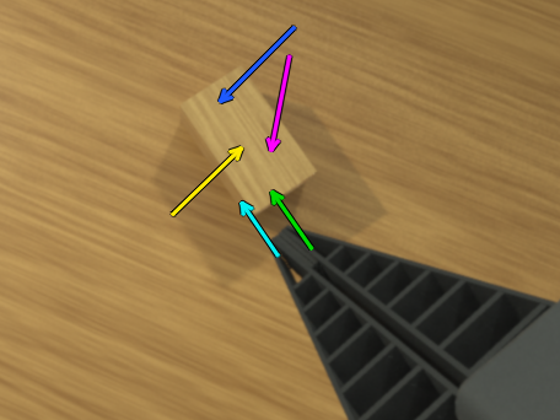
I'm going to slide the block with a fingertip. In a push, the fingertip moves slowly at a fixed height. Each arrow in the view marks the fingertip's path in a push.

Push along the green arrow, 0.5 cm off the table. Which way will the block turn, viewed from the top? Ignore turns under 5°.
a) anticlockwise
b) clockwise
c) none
c
